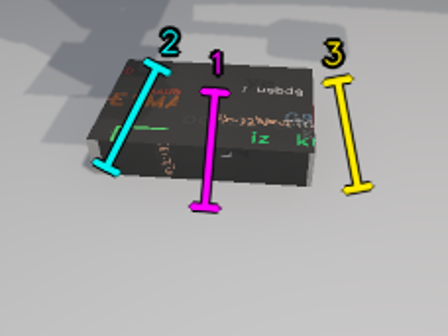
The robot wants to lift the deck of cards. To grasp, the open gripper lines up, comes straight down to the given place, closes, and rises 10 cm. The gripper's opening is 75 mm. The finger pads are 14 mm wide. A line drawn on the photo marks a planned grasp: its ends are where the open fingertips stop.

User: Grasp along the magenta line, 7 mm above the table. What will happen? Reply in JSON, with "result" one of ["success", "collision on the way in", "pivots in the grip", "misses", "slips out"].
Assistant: {"result": "collision on the way in"}
